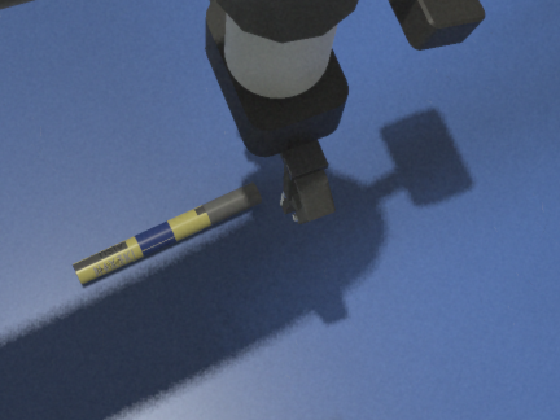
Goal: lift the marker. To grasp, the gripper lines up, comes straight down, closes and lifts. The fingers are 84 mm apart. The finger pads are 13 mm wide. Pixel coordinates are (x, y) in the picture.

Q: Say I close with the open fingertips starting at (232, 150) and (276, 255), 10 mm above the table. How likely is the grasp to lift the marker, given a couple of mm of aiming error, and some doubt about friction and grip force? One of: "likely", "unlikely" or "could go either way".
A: could go either way
